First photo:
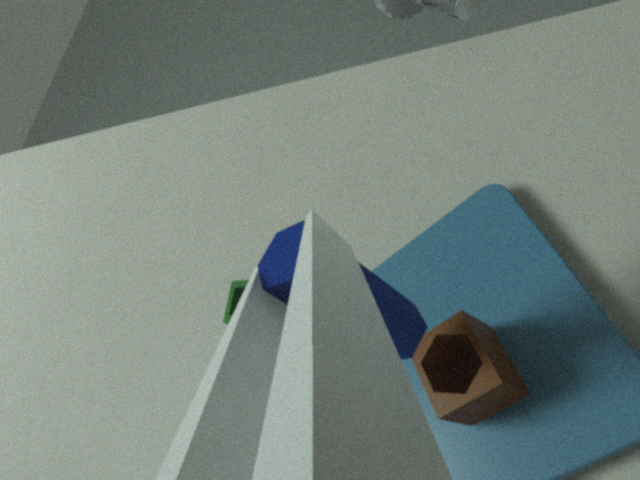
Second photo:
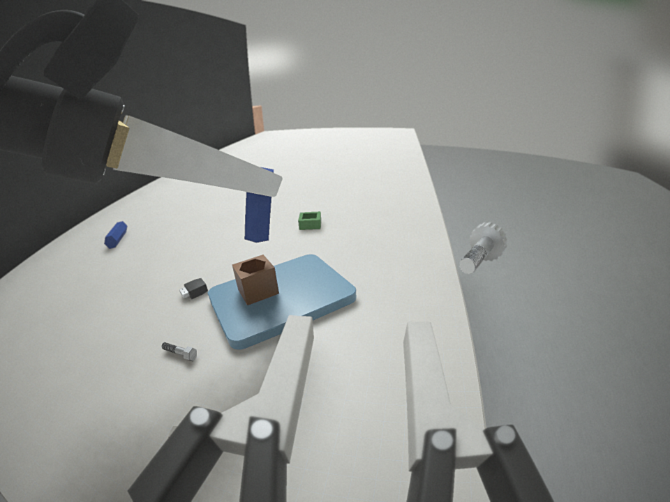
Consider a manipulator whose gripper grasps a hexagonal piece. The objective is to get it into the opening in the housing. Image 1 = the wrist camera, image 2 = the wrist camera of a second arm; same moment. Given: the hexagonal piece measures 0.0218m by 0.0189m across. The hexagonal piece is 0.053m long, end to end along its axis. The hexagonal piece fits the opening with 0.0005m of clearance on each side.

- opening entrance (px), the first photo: (450, 363)
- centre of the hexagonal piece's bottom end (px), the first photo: (399, 333)
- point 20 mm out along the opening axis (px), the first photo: (420, 351)
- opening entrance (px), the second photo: (252, 265)
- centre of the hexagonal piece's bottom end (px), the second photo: (256, 237)
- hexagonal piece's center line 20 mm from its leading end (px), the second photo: (258, 212)
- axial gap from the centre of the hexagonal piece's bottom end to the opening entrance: 21.3 mm
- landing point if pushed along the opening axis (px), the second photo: (261, 260)
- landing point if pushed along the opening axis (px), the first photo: (431, 346)

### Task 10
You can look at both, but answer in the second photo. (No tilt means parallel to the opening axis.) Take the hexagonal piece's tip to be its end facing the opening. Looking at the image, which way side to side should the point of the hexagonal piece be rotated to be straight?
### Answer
Right

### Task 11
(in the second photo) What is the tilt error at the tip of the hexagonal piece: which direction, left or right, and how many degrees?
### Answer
Left, 11°

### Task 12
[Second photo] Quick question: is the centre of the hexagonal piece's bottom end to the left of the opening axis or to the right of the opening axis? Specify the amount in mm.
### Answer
right, 7.6 mm

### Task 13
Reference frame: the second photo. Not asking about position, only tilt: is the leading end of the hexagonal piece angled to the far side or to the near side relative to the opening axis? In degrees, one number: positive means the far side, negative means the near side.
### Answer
-2

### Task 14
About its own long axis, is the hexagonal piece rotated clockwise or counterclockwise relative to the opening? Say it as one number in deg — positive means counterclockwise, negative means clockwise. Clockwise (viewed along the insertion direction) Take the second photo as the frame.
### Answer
8

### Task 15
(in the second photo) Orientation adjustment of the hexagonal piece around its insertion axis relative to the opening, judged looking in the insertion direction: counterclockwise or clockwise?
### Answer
clockwise

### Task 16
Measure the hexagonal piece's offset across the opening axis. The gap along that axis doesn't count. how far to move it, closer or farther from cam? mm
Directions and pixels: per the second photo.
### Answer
closer, 5.5 mm

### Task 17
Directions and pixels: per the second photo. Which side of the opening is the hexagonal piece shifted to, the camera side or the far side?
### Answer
The far side, 5.5 mm.

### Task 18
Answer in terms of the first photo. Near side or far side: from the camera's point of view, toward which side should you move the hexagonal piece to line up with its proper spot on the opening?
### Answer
Near side

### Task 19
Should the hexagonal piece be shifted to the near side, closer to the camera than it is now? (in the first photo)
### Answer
Yes

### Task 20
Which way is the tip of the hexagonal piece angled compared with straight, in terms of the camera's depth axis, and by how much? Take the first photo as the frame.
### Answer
Toward the camera, 8°

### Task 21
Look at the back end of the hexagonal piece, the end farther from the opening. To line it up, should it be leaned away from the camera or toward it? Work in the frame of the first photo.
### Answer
Toward it
